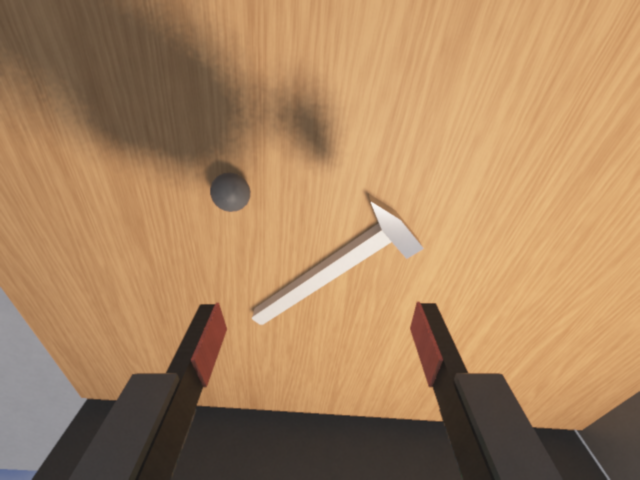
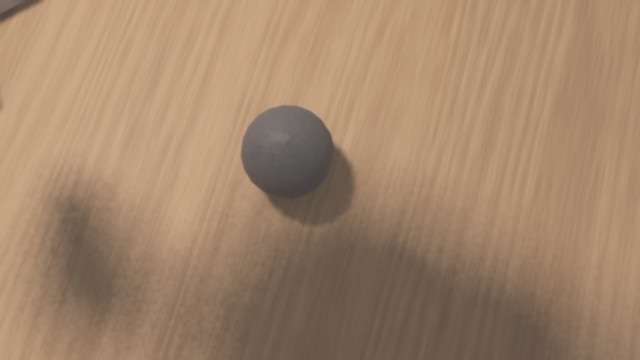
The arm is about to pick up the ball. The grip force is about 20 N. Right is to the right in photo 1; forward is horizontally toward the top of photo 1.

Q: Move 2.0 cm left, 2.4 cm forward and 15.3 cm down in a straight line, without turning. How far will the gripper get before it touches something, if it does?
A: About 12.9 cm
